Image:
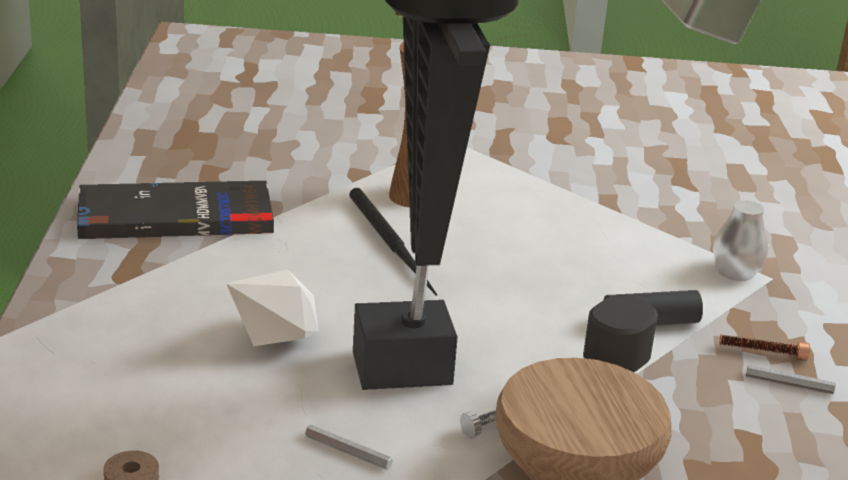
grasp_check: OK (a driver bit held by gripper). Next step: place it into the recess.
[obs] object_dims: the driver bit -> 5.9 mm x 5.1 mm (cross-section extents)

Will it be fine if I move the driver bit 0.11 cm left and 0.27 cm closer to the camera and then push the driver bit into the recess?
No. That move goes the wrong way. Tilt the driver bit's rear end 3.1° left, pivoting on its leading end. Shift the driver bit 0.11 cm left and 0.27 cm farther from the camera. Then guide it straight in.
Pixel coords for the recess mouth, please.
(413, 314)
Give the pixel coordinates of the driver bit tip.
(415, 317)
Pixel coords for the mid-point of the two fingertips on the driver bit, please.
(425, 256)
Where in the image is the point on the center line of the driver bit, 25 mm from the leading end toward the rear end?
(421, 273)
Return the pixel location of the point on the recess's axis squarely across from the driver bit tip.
(413, 314)
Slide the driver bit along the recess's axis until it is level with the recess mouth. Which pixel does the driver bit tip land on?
(415, 318)
